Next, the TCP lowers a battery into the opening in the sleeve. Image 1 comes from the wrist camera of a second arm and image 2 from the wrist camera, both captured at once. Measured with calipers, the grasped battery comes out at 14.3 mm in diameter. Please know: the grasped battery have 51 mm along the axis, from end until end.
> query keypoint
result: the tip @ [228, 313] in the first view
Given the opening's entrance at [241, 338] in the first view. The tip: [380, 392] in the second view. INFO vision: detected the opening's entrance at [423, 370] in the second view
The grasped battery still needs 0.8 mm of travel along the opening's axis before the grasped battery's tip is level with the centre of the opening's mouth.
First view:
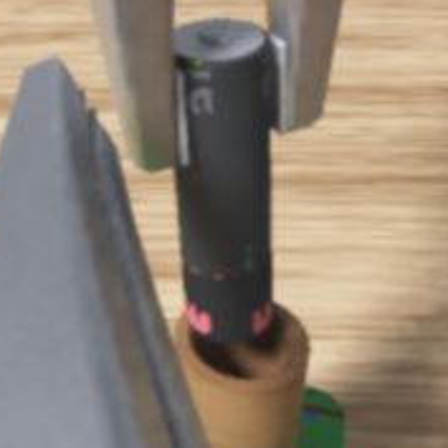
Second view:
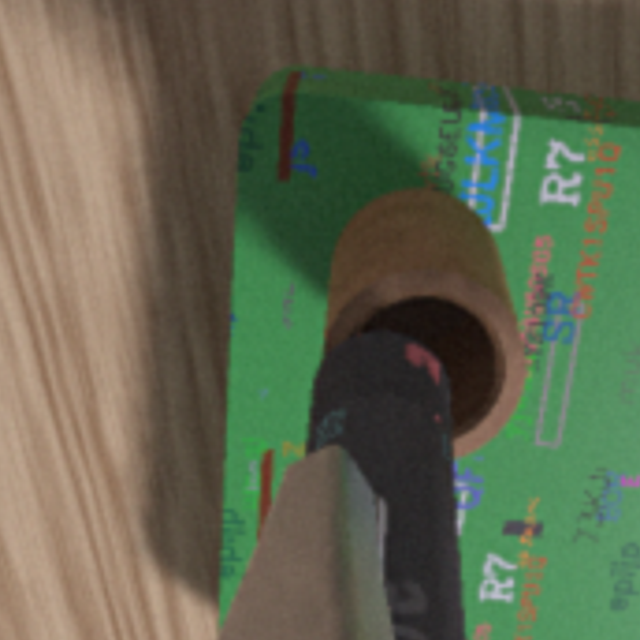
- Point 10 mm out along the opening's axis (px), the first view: [247, 291]
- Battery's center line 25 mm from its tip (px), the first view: [223, 188]
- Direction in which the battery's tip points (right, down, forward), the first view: [0.12, 0.87, 0.48]
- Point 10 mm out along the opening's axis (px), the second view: [426, 408]
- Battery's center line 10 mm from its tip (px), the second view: [379, 441]
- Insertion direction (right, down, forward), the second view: [-0.01, -0.49, 0.87]
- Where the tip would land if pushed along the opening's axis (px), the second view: [380, 389]
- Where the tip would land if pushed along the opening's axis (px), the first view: [228, 316]

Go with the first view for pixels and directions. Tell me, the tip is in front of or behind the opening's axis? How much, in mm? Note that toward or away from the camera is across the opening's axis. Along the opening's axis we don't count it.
Behind, 4.3 mm

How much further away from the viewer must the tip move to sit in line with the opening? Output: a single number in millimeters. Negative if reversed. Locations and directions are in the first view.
-4.3

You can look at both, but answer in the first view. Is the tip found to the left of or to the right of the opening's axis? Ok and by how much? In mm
Left, 2.5 mm

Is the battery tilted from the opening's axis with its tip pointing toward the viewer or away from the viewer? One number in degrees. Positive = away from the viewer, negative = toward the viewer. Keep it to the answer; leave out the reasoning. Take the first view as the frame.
0
